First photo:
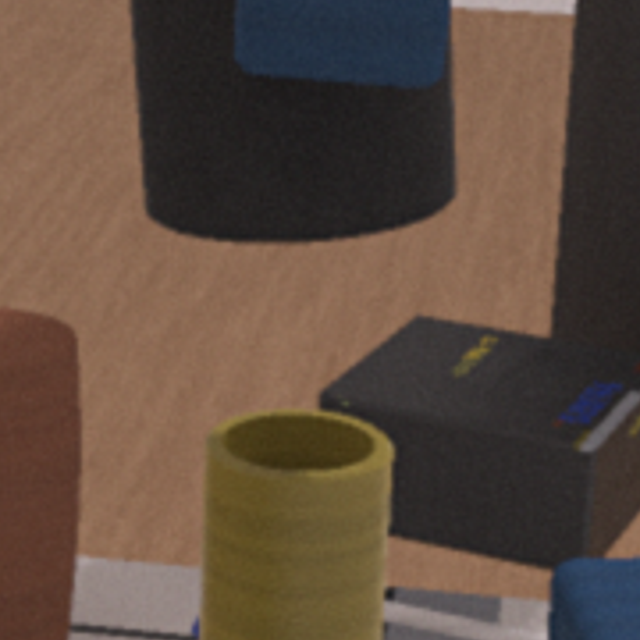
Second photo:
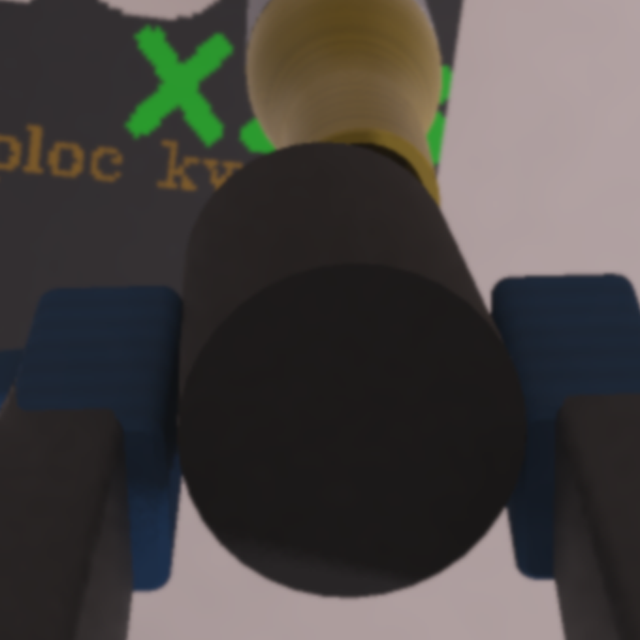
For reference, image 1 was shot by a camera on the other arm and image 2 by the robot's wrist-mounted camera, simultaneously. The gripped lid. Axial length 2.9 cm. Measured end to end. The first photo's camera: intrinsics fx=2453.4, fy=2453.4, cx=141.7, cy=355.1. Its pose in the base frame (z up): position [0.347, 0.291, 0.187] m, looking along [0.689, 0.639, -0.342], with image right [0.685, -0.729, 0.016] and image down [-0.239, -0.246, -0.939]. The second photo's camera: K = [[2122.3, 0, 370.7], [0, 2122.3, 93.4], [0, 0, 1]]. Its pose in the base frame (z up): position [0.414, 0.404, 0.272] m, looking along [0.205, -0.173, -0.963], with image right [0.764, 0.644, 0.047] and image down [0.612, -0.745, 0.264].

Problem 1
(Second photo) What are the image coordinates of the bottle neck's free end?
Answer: (362, 204)

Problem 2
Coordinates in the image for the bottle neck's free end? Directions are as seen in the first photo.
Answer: (298, 442)

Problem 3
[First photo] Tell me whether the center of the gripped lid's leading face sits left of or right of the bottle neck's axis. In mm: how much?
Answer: Left, 0.4 mm

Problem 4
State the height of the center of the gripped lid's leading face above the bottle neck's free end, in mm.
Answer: 15.2 mm

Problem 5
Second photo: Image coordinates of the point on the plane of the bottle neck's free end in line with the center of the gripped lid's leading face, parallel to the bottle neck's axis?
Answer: (315, 197)

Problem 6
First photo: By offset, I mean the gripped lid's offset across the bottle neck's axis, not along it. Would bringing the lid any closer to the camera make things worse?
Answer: Yes

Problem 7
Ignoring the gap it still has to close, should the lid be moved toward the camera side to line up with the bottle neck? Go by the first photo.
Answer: No

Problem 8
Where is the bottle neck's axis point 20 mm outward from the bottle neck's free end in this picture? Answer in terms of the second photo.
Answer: (376, 310)

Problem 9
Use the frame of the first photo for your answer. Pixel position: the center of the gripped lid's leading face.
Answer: (300, 202)

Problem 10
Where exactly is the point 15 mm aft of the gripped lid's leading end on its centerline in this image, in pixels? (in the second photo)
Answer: (335, 347)

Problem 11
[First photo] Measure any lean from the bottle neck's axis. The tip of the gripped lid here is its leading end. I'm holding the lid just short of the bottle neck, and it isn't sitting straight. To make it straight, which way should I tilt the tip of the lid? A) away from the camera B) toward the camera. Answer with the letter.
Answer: A

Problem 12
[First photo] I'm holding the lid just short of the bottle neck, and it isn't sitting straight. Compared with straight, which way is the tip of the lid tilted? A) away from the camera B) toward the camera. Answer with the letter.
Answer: B

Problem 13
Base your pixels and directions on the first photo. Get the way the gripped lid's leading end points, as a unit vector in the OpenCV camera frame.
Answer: [0.07, 0.95, 0.31]

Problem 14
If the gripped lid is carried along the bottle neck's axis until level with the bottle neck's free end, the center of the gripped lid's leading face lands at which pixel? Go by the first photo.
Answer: (289, 463)

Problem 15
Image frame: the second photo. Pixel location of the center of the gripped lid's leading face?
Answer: (320, 275)

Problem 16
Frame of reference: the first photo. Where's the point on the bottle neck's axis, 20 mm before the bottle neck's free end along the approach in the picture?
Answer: (312, 100)

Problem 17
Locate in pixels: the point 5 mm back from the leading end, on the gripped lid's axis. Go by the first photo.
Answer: (295, 111)

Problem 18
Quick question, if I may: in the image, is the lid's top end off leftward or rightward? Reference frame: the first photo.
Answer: It is off 5° leftward.

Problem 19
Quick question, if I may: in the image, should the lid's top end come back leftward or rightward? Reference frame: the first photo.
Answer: It should come back 5° rightward.

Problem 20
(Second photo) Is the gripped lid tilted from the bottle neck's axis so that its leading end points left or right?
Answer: Left
